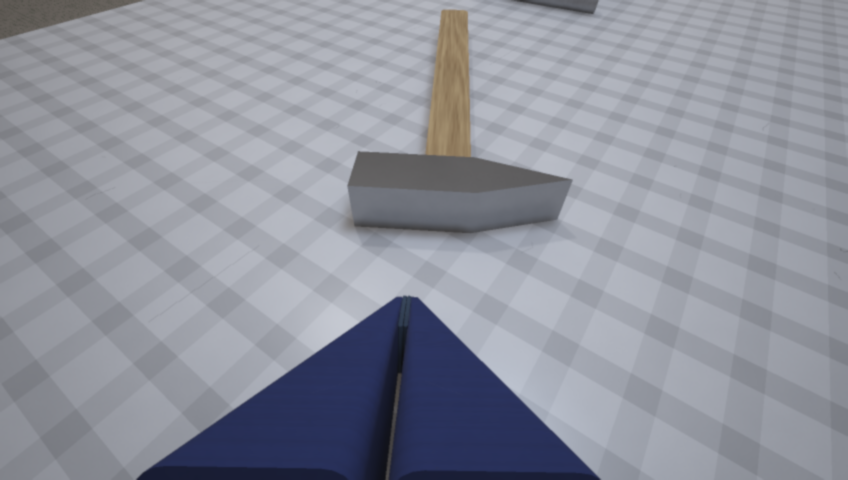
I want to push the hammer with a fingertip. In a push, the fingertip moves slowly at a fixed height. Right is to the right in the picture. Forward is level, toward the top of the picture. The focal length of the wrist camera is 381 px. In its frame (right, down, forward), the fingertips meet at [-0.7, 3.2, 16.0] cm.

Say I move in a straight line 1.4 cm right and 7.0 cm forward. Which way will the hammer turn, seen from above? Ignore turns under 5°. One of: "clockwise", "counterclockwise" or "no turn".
no turn
